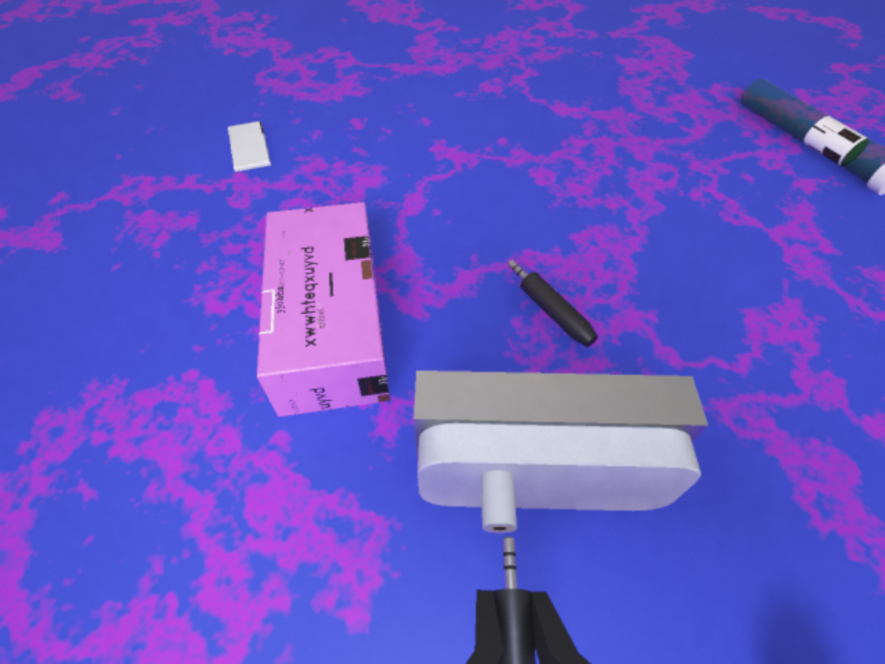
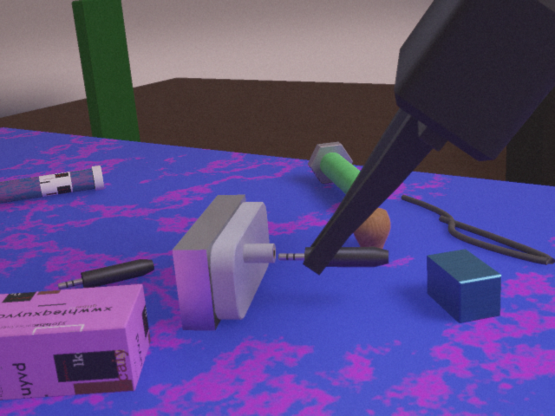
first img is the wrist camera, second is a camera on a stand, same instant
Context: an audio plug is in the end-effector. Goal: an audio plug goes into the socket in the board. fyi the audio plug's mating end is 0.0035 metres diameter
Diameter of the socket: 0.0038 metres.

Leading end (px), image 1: (508, 537)
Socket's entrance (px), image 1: (499, 528)
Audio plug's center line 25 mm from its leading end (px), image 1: (514, 639)
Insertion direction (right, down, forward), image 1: [0.03, -0.80, 0.60]
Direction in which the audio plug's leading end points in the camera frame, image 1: [0.03, -0.80, 0.60]
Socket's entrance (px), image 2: (274, 253)
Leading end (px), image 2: (278, 256)
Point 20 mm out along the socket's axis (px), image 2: (313, 253)
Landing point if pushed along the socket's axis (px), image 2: (275, 256)
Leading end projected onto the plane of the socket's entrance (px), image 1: (508, 531)
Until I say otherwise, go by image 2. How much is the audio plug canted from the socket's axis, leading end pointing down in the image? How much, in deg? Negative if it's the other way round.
-0.2
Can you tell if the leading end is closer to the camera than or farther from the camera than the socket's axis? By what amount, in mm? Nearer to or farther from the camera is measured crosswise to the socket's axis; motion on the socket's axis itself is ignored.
Farther, 3.7 mm
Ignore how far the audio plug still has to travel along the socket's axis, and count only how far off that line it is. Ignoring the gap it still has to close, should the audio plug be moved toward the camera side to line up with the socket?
Yes
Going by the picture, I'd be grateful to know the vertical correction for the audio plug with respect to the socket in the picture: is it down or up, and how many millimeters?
Up, 1.9 mm
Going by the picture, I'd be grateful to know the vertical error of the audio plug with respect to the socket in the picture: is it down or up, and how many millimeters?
Down, 1.9 mm
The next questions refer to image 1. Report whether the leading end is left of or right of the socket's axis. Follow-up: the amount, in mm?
Right, 2.3 mm
